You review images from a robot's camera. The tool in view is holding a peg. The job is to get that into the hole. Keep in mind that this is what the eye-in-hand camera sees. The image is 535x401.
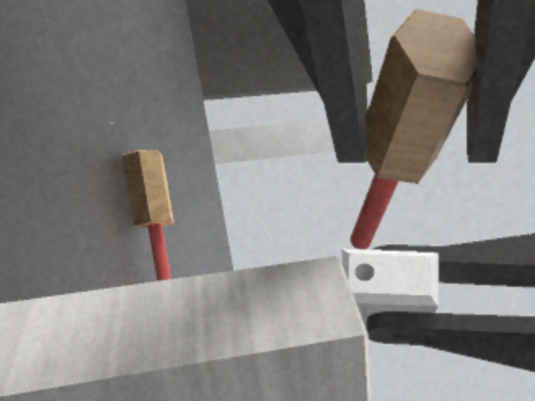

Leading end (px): [360, 240]
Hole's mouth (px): [364, 272]
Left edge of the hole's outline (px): [354, 271]
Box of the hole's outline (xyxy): [354, 263, 374, 281]
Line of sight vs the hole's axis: 24°
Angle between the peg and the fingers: 16°
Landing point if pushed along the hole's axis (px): [358, 275]
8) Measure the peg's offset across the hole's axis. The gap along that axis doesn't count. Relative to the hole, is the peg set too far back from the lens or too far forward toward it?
Too far forward toward the lens, 1.1 mm.
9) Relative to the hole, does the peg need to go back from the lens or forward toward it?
Back from the lens, 1.1 mm.
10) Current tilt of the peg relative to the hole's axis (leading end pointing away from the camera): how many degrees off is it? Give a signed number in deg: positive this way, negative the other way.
-2
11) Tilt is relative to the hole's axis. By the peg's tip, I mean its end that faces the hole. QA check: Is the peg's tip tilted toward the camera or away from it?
The tip is tilted 2° toward the camera.
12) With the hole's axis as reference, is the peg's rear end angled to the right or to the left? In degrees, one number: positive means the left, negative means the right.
-10
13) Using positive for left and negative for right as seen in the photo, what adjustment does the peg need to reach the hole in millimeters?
-1.7 mm
